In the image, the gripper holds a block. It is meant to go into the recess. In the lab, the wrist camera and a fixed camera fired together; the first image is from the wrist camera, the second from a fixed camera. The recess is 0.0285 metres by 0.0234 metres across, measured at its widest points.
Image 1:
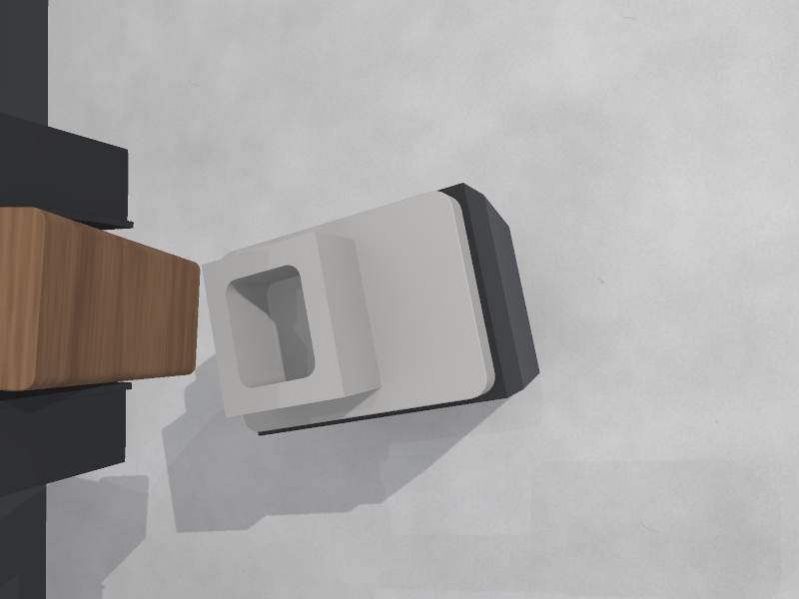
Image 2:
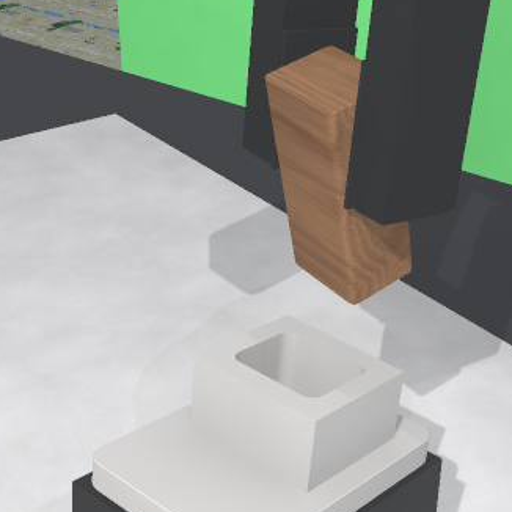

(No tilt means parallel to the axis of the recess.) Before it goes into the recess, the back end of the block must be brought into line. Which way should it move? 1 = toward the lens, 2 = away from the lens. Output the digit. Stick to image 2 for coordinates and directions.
2

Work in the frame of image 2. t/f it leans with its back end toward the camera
true

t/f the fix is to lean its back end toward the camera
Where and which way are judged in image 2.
false

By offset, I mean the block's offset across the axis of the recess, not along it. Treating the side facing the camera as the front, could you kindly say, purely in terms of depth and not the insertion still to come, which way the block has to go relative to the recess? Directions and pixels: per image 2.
Toward the front

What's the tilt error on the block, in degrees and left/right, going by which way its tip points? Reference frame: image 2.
11° right

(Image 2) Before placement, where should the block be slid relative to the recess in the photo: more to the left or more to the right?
It should be slid more to the left.

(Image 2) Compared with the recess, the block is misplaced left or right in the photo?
Right

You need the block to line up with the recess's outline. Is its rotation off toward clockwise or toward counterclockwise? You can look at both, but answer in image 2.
It's off toward clockwise.

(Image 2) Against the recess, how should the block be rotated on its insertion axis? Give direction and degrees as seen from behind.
Anticlockwise 12°
